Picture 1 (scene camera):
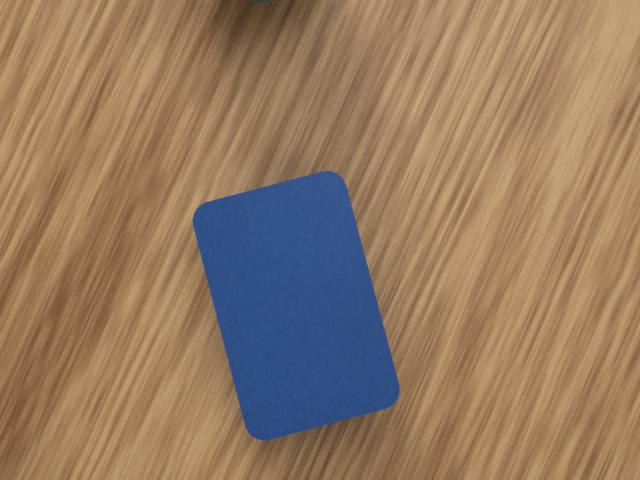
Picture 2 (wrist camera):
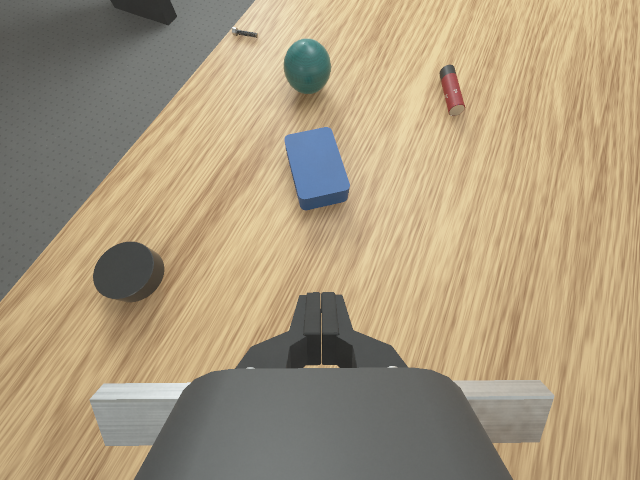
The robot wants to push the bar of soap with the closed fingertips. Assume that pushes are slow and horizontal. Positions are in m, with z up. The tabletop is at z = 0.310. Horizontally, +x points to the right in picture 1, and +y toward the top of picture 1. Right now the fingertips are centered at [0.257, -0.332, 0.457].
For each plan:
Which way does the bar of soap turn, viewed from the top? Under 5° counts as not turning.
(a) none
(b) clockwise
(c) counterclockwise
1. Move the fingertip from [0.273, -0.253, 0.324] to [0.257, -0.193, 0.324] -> a
